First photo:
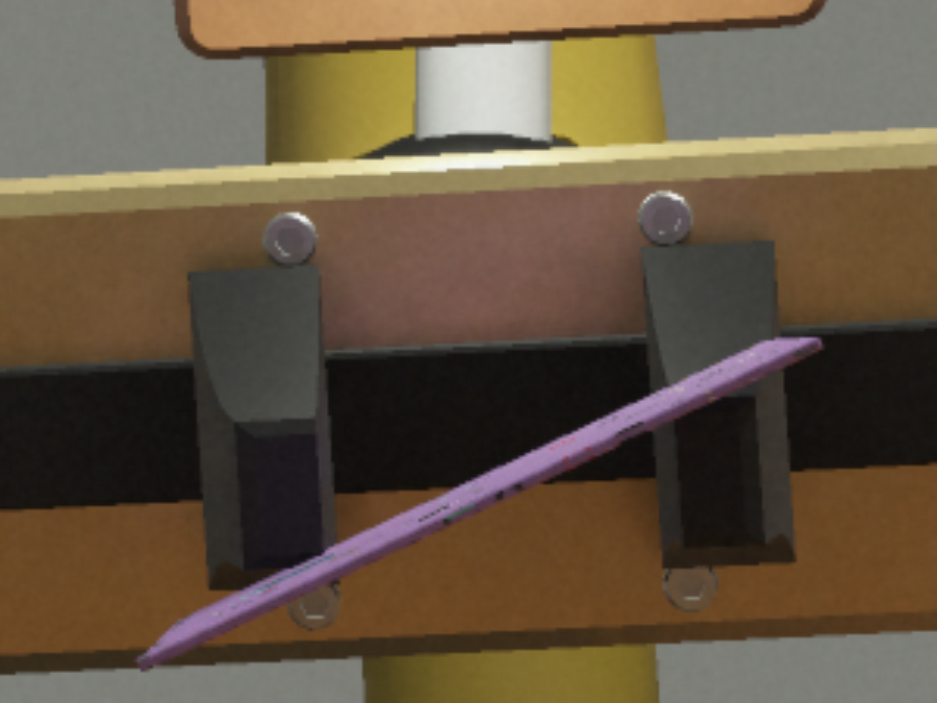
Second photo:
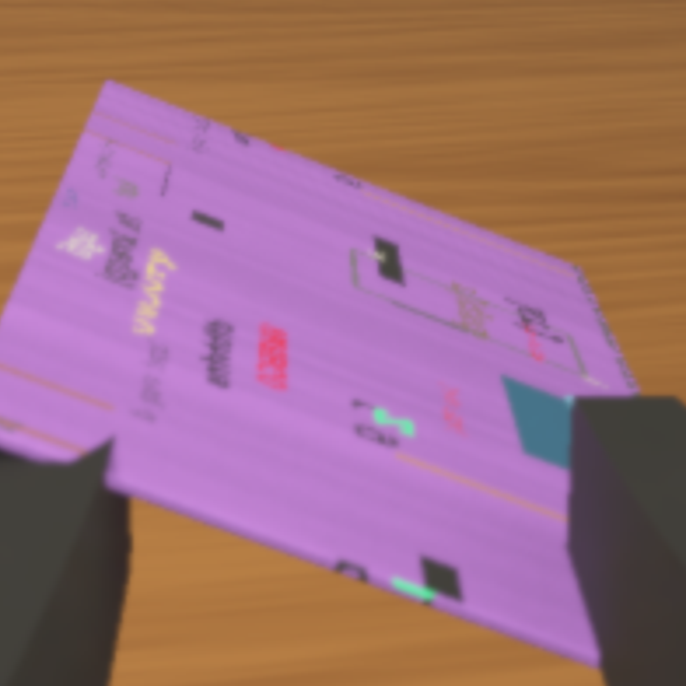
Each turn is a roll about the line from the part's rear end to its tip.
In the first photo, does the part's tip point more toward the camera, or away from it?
toward
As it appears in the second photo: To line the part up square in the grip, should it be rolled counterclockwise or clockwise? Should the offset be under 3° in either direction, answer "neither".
counterclockwise
